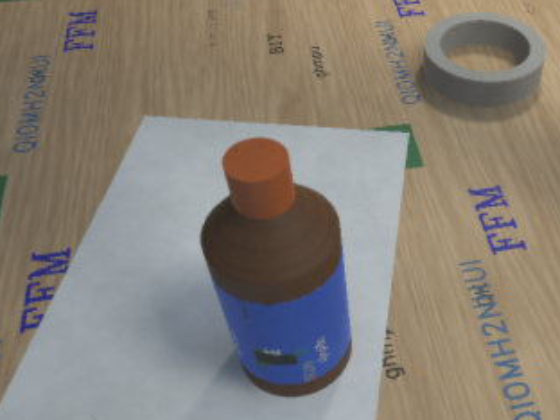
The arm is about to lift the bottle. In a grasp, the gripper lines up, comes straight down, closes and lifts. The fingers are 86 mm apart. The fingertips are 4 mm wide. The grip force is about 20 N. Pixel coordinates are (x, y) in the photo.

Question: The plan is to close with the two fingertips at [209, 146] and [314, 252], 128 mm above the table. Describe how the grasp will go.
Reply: It's held firmly, and lifts cleanly.
